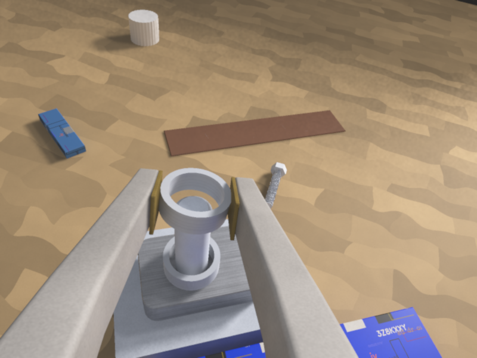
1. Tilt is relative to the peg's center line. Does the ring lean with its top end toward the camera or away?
away
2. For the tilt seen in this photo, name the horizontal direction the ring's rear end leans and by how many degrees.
Right, 7°
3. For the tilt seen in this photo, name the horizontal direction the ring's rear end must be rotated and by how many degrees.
Left, 7°
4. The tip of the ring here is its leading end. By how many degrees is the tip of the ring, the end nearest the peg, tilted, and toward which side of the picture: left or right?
7° to the left
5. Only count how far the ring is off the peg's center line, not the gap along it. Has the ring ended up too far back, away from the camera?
No
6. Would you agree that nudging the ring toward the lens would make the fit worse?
Yes
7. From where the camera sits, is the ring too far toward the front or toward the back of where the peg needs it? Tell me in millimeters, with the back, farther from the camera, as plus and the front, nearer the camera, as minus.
-3 mm
